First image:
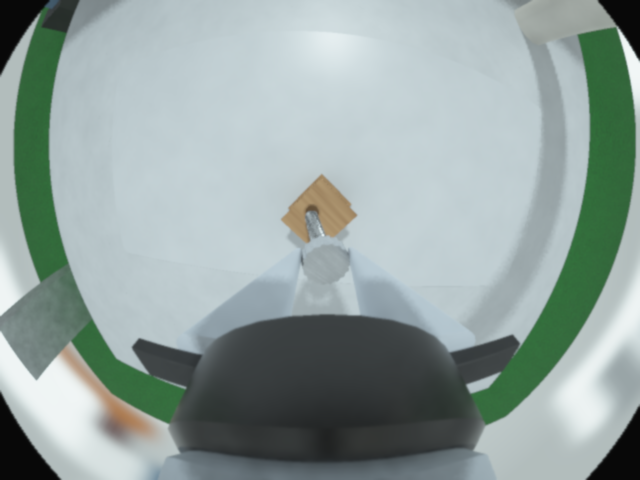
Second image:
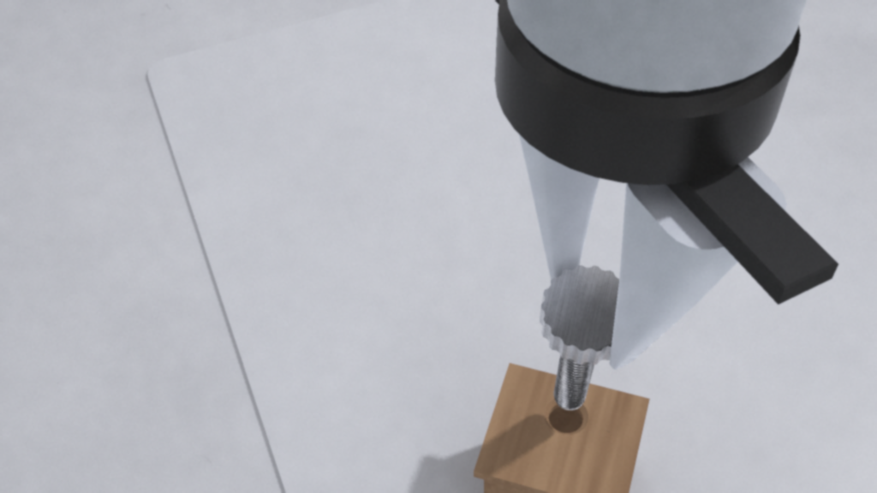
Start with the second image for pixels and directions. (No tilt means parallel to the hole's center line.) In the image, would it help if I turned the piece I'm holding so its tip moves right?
Yes

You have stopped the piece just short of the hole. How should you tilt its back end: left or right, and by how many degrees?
Left, 2°

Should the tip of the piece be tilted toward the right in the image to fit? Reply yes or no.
yes

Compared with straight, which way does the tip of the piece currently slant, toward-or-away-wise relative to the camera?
Away from the camera

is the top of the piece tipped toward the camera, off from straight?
yes

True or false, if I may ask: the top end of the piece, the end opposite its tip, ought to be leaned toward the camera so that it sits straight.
False
